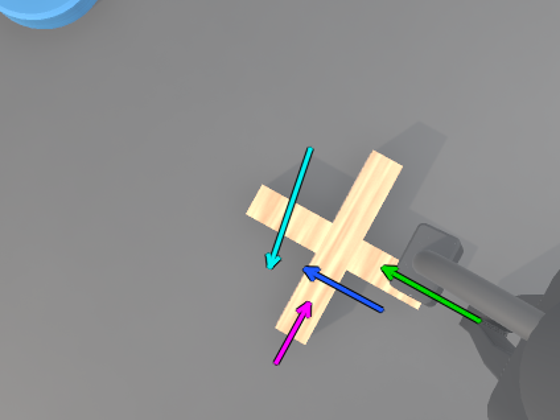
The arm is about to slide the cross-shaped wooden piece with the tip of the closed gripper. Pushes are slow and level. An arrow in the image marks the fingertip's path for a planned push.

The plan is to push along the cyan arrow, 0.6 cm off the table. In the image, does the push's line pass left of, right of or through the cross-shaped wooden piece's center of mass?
Left of it

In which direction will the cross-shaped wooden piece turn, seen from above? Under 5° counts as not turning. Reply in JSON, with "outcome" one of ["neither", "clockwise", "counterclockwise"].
{"outcome": "counterclockwise"}
